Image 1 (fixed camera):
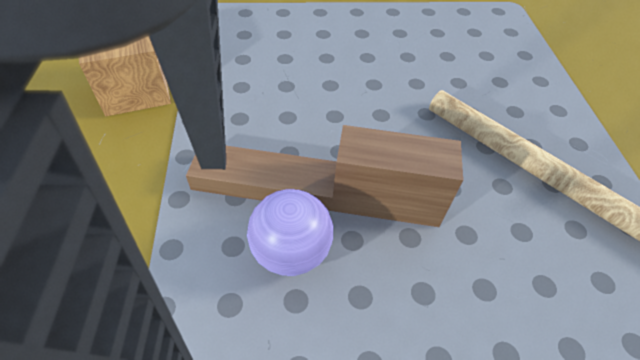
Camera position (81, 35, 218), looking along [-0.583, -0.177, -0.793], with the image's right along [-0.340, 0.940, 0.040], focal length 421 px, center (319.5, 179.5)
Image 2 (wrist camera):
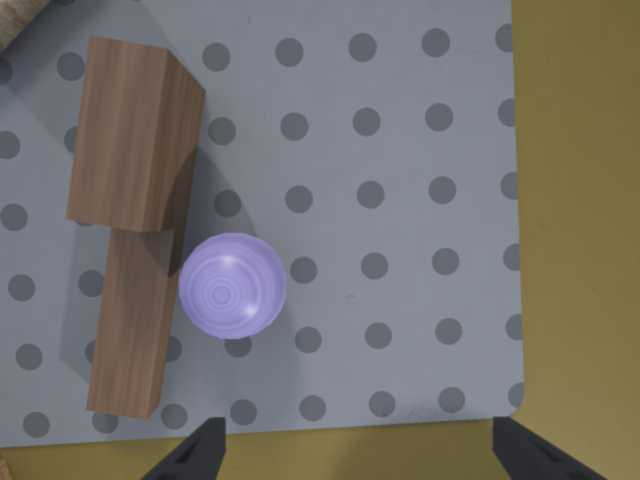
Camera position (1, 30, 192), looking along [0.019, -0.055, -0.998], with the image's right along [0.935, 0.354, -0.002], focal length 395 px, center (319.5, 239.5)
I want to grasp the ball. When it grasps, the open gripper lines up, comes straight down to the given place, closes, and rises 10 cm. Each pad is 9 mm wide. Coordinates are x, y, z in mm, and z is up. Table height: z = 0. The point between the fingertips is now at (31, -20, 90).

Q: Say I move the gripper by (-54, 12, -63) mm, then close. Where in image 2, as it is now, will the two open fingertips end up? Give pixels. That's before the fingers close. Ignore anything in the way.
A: (152, 282) and (320, 282)

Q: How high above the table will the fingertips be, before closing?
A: 27 mm

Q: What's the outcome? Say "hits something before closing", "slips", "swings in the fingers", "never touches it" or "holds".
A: holds

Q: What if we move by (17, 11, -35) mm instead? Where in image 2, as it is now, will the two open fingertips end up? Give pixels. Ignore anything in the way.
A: (305, 367) and (506, 366)
